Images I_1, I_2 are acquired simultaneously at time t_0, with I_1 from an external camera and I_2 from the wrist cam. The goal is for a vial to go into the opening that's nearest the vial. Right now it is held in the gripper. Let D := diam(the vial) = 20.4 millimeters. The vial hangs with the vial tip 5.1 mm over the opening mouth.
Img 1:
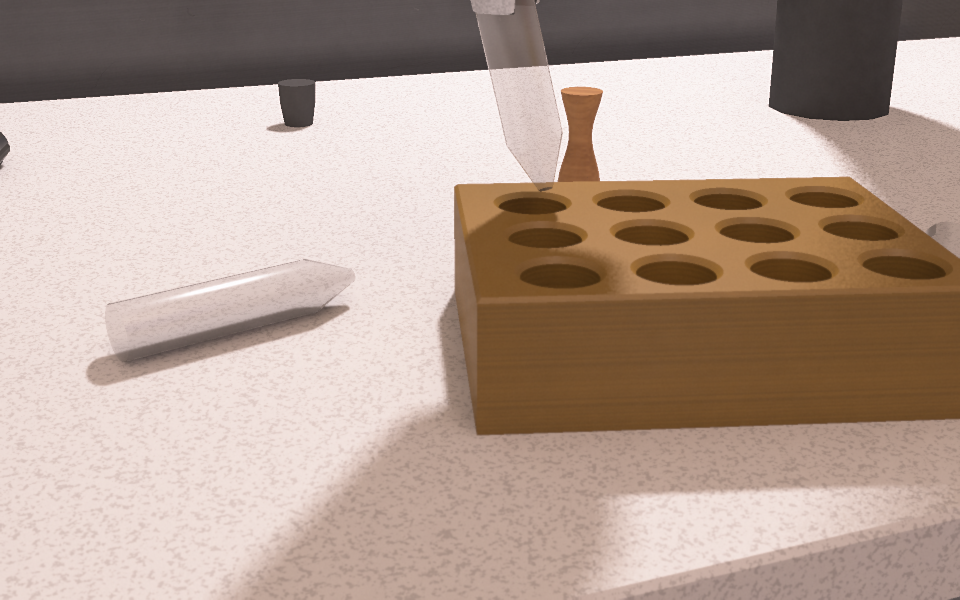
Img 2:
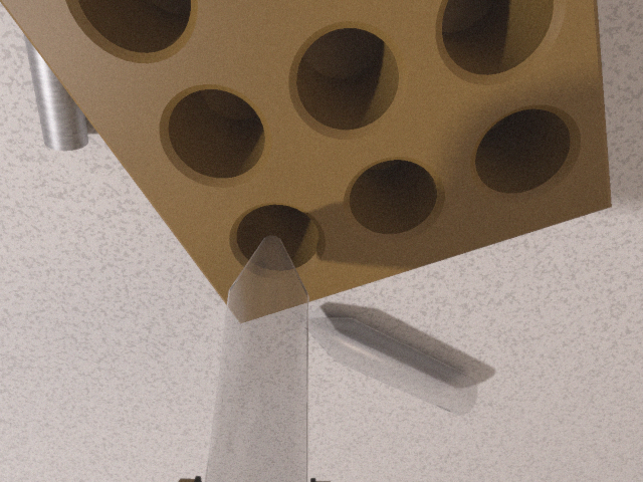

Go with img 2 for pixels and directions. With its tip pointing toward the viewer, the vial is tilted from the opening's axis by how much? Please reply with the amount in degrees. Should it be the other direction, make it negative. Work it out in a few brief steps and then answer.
Tip at [272, 241]
50 mm back along its center line: [260, 422]
If it were straight, that would be at [255, 393]
The difference has a component of 34.9 px away from the viewer
At about 2.89 px/mm, that's 34.9 / 2.89 = 12.1 mm
Its tail end leans asin(12.1 / 50) = 14° that way, so its tip points toward the viewer
=> 14
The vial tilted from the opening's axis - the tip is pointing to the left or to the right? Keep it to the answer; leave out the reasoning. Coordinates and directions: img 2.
Left
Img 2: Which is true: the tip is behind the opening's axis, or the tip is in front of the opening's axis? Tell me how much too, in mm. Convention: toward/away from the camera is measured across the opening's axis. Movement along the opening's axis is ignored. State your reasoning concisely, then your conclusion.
Img 2: tip at [272, 241], opening at [277, 243]
Img 1: tip at [545, 189], opening at [532, 202]
Let g be the gap along the axis, d the offset away from img 2's camera, and s the offset to the right in img 2
s ≈ -1.6 mm
In img 2 it looks -0.3 mm out along the axis: 0.6 g + 0.8 d + 0.01 s = -0.3
In img 1 it looks 4.8 mm out along the axis: 0.96 g + 0.12 d - 0.27 s = 4.8
Solving: g = 5.1 mm, d = -4.2 mm
=> 4.2 mm in front
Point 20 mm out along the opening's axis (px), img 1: [533, 147]
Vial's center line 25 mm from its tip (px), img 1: [530, 120]
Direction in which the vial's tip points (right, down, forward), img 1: [0.23, 0.93, 0.29]
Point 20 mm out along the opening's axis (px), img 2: [273, 289]
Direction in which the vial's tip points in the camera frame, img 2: [-0.01, -0.78, 0.63]
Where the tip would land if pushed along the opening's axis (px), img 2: [273, 230]
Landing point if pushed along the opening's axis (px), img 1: [545, 202]
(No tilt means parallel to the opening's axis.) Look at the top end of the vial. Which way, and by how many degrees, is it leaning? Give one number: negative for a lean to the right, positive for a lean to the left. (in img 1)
+14°
